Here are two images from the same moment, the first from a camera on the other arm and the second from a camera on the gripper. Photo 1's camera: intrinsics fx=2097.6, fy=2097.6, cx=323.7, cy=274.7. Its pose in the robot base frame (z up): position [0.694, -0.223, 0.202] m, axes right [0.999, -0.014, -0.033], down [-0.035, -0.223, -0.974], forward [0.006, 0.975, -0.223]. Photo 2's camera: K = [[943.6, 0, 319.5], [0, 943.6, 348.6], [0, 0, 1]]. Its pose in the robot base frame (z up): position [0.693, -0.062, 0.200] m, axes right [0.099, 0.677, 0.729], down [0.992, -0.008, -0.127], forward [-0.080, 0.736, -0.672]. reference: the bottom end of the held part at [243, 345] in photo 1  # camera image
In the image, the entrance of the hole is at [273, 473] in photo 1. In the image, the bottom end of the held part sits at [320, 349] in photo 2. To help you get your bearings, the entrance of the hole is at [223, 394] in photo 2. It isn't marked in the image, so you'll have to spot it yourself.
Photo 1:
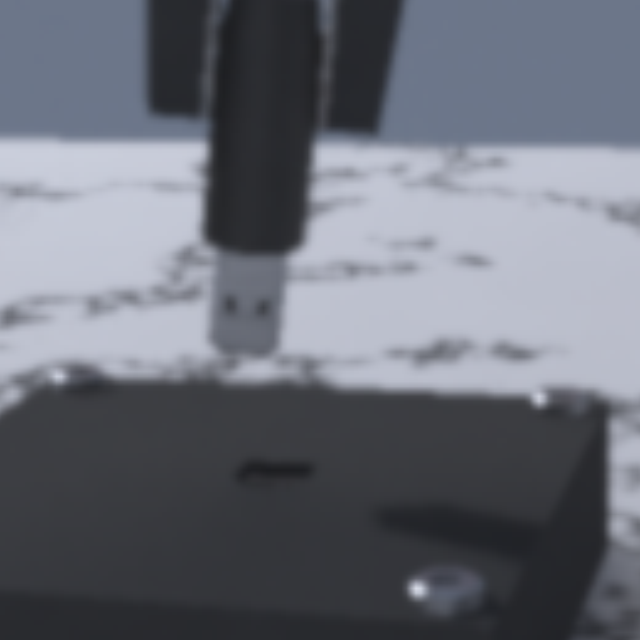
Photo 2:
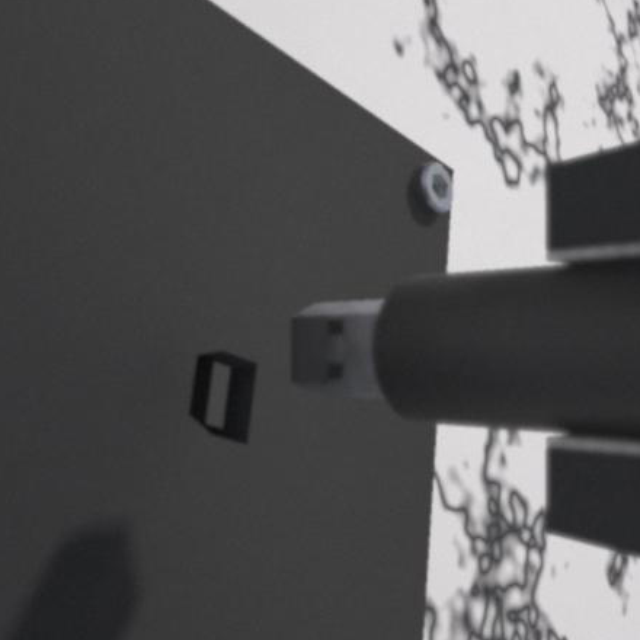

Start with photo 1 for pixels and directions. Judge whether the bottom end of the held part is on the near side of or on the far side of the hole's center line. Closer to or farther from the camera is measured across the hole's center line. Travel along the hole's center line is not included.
near side

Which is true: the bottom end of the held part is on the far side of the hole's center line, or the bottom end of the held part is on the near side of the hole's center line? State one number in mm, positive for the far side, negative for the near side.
-2

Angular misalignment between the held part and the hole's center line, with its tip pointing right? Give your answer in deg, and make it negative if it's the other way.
-7

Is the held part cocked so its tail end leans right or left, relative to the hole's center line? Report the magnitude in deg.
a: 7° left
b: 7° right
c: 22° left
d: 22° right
b

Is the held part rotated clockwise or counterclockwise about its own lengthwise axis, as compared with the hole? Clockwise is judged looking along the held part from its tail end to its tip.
counterclockwise

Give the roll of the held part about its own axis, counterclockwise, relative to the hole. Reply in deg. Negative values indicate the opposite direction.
16

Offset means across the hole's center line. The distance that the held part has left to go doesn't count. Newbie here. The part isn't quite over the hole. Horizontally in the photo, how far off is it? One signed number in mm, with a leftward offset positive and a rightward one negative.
+3 mm

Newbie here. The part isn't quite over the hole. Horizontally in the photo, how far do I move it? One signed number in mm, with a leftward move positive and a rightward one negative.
-3 mm

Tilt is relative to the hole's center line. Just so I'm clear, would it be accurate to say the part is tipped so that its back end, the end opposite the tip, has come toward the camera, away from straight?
Yes

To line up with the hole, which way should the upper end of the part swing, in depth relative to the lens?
Away from the lens
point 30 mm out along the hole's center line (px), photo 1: [262, 210]
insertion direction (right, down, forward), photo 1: [0.03, 0.97, 0.22]
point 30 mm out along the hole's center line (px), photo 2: [474, 358]
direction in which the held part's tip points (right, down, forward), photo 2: [-0.69, 0.00, 0.73]
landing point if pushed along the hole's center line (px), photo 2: [206, 368]
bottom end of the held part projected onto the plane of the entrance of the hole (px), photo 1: [249, 479]
